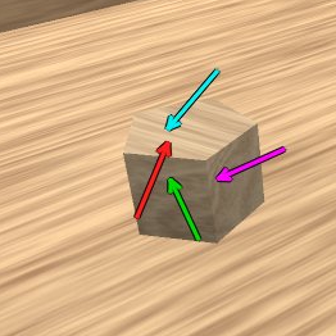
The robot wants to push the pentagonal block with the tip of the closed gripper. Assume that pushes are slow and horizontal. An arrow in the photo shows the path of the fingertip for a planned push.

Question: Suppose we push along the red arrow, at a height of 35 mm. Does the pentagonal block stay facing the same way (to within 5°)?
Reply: No
